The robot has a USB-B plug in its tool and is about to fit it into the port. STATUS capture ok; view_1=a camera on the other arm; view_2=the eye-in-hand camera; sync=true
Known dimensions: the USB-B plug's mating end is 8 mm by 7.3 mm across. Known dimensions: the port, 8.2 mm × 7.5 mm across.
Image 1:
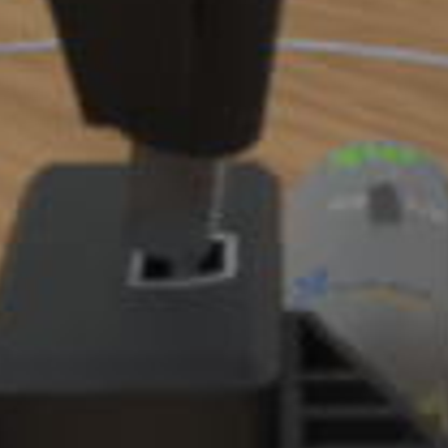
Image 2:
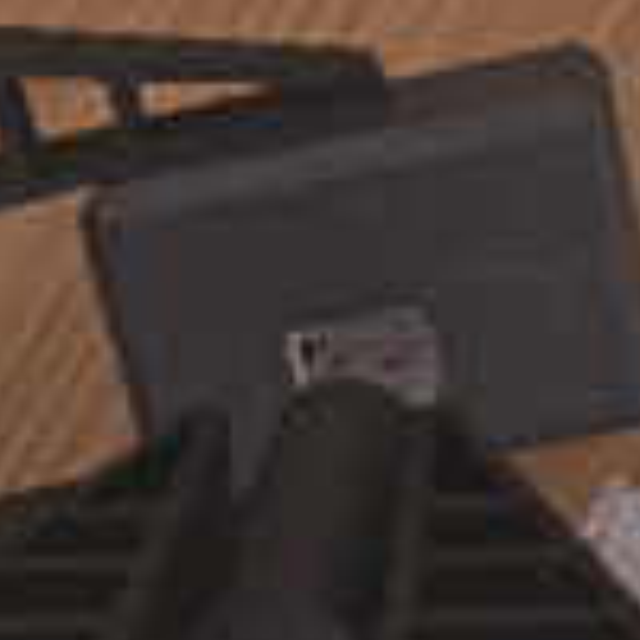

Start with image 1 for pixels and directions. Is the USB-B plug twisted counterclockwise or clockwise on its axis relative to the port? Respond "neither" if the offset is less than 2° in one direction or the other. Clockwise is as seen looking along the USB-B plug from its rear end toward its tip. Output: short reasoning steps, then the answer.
Across its tip, its midline runs from [132, 224] to [211, 242]
Matched to the port, that would run from [131, 228] to [212, 237]
So it's rolled about 10° clockwise
Final answer: clockwise
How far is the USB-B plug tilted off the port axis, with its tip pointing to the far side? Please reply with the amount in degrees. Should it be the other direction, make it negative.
9
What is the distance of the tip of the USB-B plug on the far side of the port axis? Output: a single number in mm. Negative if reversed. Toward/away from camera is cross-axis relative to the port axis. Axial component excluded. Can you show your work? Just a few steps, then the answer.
Image 1: tip at [172, 233], port at [184, 257]
Image 2: tip at [385, 367], port at [365, 379]
Let g be the gap along the axis, d the offset away from image 1's camera, and s the offset to the right in image 1
s ≈ -0.9 mm
In image 1 it looks 2.2 mm out along the axis: 0.86 g + 0.5 d = 2.2
In image 2 it looks 1.2 mm across the axis (right is positive): 0.87 d + 0.49 s = 1.2
Solving: g = 1.5 mm, d = 1.9 mm
Final answer: 1.9
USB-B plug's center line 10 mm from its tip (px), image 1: [182, 142]
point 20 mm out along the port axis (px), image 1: [171, 49]
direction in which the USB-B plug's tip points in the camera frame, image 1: [-0.14, 0.75, 0.65]
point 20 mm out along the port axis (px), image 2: [343, 488]
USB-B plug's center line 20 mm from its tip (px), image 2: [331, 525]
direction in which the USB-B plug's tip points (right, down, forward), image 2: [0.11, -0.51, 0.85]
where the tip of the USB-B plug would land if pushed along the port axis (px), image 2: [386, 360]
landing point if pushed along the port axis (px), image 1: [173, 247]
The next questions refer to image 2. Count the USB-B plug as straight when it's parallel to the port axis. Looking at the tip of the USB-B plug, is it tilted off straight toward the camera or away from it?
Toward
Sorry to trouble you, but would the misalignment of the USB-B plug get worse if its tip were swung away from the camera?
No
